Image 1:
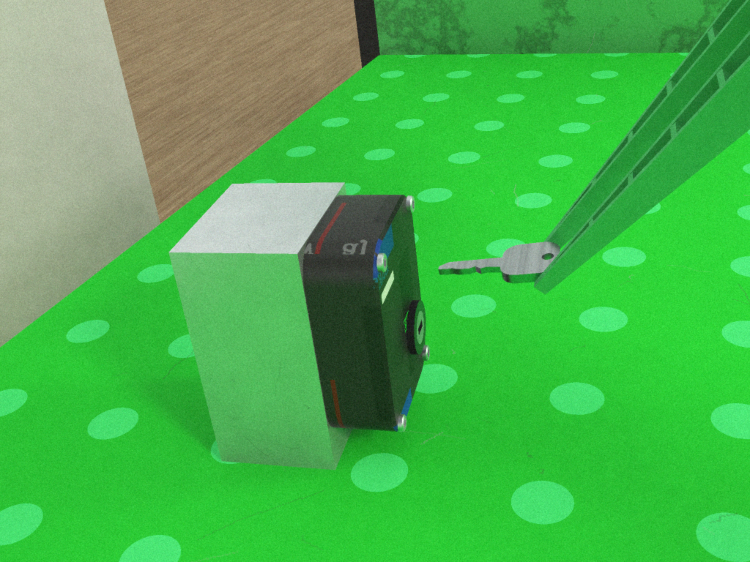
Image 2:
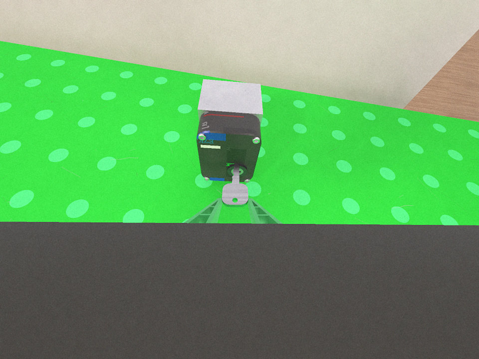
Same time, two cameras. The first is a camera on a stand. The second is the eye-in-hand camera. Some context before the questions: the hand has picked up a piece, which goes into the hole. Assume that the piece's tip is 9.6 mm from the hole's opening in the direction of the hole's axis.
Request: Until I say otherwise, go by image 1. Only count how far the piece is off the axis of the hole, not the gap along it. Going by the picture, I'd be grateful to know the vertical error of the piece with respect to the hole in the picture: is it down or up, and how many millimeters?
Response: Up, 20.1 mm
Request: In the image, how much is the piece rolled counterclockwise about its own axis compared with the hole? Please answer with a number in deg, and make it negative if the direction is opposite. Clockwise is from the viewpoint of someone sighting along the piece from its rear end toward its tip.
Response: +4
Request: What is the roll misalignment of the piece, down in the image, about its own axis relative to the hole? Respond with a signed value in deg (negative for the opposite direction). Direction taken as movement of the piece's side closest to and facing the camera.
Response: +4
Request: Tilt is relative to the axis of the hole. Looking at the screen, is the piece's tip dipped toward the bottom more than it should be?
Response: Yes
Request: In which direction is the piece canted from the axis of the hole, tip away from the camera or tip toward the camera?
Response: Away
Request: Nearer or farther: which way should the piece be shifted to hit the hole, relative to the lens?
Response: Farther
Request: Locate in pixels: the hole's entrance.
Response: (420, 327)
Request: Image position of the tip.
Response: (439, 270)
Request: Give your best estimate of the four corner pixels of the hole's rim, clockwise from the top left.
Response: (421, 319), (422, 325), (418, 335), (418, 328)
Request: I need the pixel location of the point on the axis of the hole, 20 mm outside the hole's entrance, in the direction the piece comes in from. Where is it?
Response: (475, 329)
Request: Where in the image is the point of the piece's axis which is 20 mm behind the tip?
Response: (496, 265)
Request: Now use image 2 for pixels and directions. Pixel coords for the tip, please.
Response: (235, 164)
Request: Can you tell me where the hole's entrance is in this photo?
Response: (237, 171)
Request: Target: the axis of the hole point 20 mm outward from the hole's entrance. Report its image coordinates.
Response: (236, 189)
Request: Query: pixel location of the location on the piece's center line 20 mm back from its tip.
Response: (235, 182)
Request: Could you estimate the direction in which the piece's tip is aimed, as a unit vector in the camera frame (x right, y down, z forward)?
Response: [0.00, -0.78, 0.63]
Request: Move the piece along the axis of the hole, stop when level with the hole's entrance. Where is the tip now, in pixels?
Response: (235, 155)
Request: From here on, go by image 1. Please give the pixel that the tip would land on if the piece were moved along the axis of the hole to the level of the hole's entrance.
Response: (411, 270)
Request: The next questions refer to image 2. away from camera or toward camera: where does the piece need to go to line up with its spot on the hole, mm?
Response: away from camera, 25.4 mm
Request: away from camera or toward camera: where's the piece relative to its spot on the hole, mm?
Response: toward camera, 25.4 mm
